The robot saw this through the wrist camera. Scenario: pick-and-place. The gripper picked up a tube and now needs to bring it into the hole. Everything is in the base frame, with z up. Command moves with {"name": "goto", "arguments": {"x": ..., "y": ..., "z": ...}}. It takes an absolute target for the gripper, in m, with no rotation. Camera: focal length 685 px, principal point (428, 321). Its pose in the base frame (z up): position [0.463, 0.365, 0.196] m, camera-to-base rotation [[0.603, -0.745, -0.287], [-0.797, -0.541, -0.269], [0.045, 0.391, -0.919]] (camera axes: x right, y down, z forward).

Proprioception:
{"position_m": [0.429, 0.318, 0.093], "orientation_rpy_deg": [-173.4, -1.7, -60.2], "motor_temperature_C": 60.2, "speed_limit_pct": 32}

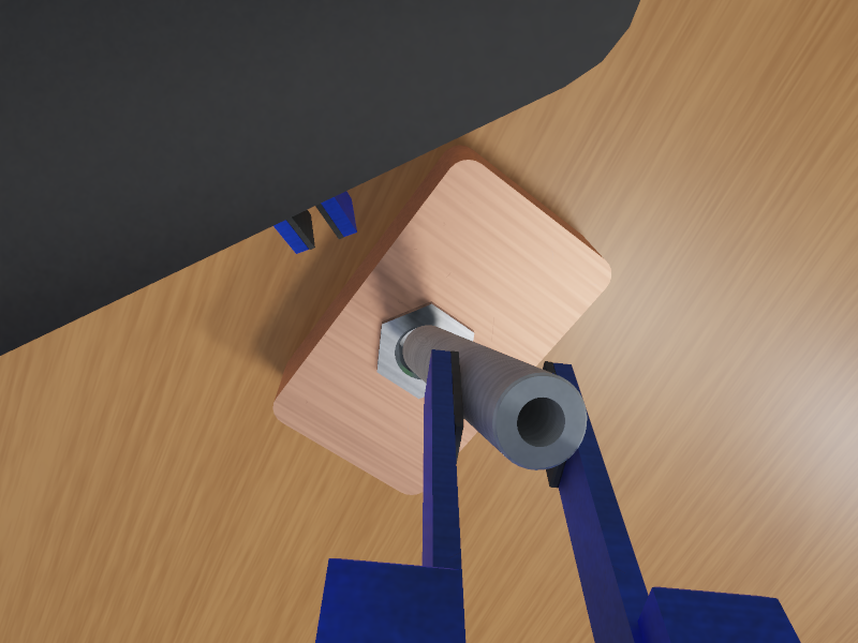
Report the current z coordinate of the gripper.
0.093
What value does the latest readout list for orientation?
[-173.4, -1.7, -60.2]
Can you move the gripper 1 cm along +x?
{"name": "goto", "arguments": {"x": 0.439, "y": 0.318, "z": 0.093}}
